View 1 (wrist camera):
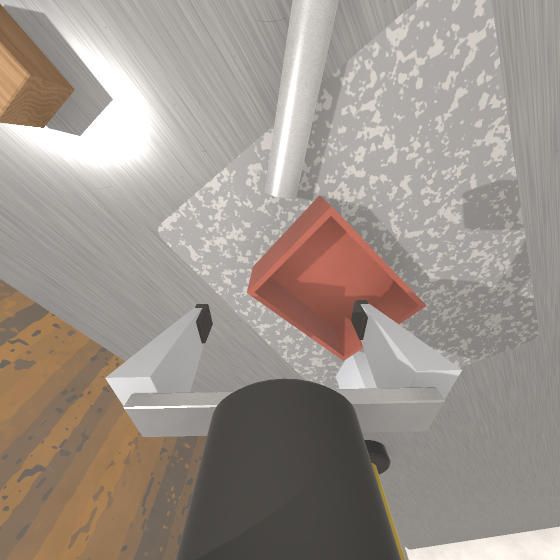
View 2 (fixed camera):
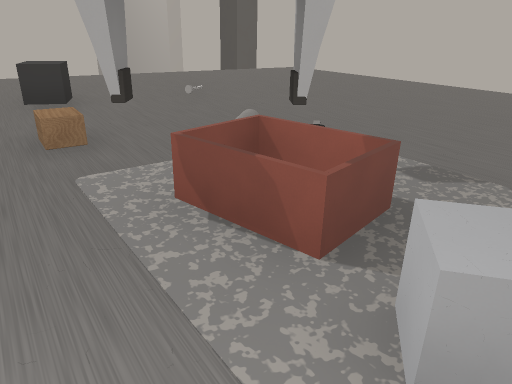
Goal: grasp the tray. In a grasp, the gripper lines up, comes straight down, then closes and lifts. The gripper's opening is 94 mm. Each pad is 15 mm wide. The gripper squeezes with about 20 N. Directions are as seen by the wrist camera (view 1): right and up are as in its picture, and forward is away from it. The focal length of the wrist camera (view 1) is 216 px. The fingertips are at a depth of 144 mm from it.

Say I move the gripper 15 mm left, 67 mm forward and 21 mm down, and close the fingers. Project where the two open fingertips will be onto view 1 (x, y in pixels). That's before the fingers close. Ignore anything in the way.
(218, 324) and (314, 322)

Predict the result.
A finger hits the tray on the way in.

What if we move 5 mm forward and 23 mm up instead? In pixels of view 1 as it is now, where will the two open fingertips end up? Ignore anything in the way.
(213, 279) and (349, 276)

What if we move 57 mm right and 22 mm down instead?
(296, 347) and (437, 344)
